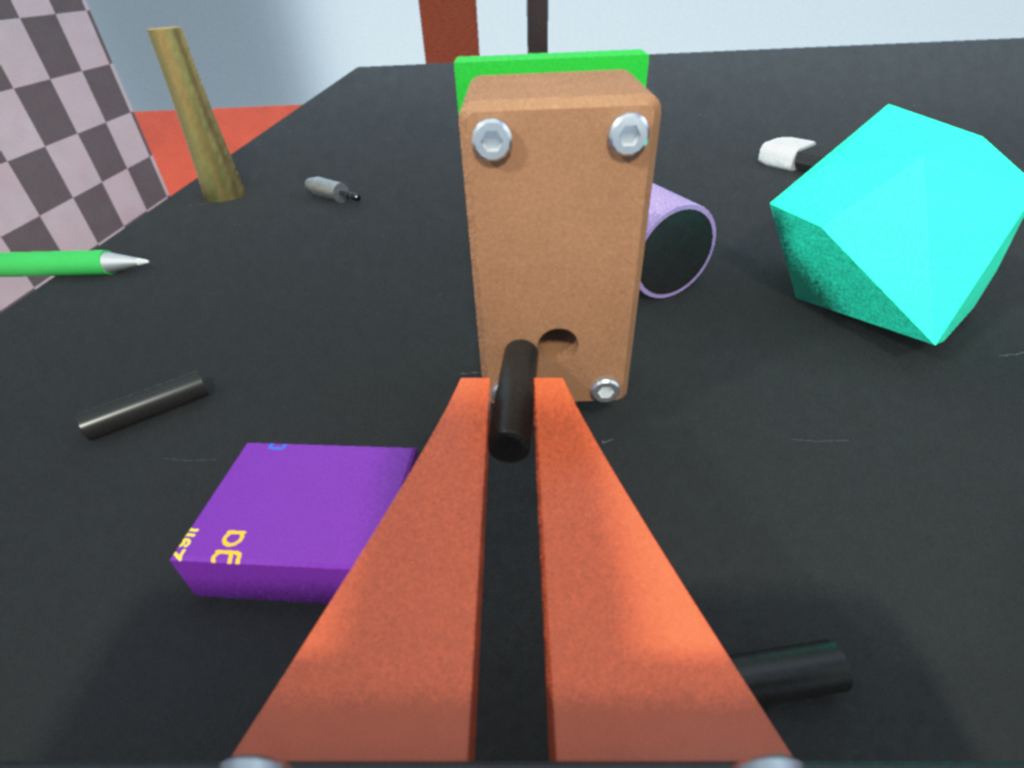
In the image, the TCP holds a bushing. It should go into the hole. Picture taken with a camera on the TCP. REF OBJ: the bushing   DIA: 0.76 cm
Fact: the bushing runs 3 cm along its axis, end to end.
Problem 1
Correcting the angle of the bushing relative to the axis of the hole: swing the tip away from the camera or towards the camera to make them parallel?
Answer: Towards
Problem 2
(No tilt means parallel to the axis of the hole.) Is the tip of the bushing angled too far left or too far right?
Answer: Too far right
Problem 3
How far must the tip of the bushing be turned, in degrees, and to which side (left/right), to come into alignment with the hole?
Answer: 5 degrees, left
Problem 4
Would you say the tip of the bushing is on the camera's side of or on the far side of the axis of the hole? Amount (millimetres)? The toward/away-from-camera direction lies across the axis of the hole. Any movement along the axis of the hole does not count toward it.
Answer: Far side, 1.2 mm
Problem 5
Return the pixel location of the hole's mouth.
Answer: (558, 345)
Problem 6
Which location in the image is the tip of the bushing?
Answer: (521, 354)
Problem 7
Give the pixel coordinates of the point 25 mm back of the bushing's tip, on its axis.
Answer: (510, 429)
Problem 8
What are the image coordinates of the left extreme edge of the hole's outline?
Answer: (537, 347)
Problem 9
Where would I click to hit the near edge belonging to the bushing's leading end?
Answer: (519, 339)
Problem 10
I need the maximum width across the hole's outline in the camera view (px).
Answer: 41 px
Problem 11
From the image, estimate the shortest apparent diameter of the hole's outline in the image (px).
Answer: 34 px
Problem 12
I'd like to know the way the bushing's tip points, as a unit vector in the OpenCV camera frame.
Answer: [0.09, -0.59, 0.80]
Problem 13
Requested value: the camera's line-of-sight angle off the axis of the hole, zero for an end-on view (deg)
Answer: 34°
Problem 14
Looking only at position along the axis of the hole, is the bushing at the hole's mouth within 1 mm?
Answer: Yes
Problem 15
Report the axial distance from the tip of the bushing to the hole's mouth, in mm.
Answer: 0.5 mm
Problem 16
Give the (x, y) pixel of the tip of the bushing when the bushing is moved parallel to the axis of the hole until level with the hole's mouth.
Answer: (521, 352)
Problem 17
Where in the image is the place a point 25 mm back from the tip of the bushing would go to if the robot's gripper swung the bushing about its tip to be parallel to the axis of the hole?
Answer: (523, 433)
